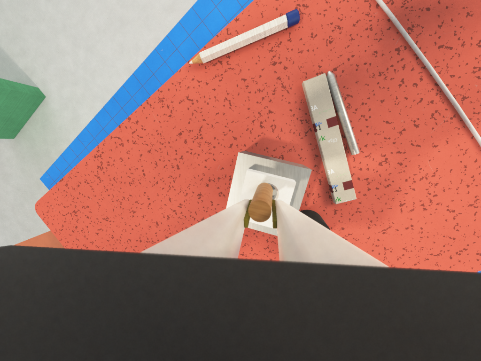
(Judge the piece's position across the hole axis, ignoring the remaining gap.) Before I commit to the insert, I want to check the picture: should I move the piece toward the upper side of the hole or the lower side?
Move it toward the lower side in the picture.
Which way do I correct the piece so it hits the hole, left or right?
right
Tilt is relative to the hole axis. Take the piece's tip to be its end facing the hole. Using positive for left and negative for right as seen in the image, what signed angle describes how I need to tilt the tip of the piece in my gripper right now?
2°
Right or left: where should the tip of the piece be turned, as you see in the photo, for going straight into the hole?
left
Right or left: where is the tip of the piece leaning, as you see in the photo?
right
